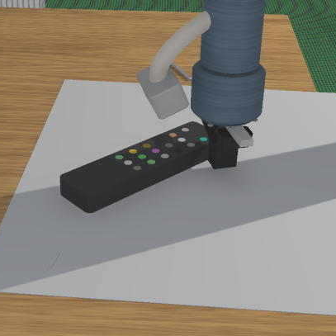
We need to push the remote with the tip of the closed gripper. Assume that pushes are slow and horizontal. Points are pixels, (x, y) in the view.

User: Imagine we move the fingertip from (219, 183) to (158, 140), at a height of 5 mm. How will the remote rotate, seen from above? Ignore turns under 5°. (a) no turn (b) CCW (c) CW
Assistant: b
